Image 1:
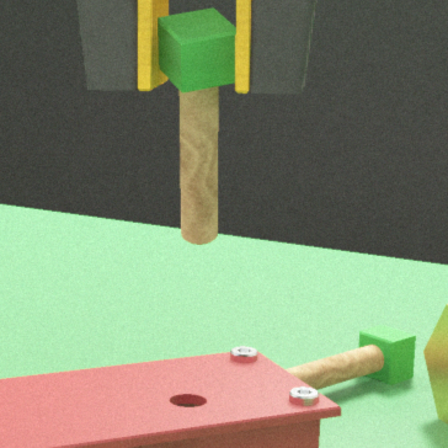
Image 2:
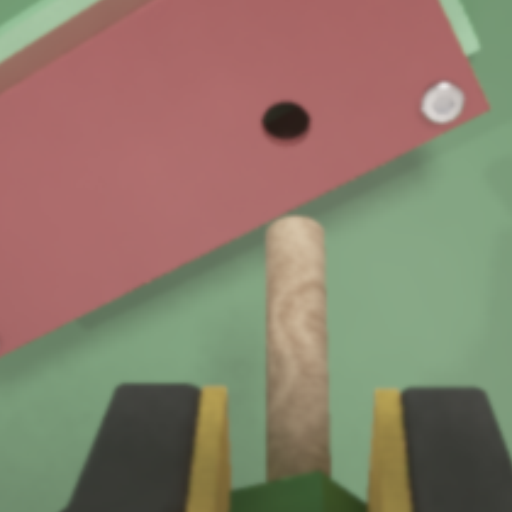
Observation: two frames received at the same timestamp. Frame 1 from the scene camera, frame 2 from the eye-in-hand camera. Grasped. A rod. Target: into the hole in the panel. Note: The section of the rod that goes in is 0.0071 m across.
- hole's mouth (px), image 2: (286, 124)
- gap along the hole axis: 32 mm
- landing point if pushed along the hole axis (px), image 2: (290, 102)
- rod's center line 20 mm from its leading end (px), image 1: (199, 146)
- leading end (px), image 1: (199, 236)
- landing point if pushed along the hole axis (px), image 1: (193, 394)
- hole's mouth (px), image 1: (188, 400)
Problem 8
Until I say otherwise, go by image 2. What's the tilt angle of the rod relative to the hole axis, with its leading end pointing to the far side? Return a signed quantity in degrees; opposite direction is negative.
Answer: -19.1
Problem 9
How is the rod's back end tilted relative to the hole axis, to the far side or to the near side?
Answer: far side
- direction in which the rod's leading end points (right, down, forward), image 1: [-0.03, 0.87, 0.49]
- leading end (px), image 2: (295, 231)
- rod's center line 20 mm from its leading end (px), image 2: (297, 375)
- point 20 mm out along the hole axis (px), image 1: (192, 301)
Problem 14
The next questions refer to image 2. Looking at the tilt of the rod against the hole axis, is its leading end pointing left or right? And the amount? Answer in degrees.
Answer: 1.0 degrees right
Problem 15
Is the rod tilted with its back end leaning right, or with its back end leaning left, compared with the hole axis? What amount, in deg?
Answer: 1.0 degrees left
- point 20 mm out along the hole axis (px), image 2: (288, 200)
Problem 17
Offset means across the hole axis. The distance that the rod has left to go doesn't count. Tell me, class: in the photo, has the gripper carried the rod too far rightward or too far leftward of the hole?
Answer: It has carried it too far rightward.
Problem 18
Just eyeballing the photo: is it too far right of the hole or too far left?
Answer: It's too far right.
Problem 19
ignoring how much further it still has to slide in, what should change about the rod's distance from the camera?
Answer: make it farther
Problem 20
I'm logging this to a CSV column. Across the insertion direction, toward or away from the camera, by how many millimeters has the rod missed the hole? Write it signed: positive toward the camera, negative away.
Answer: 3
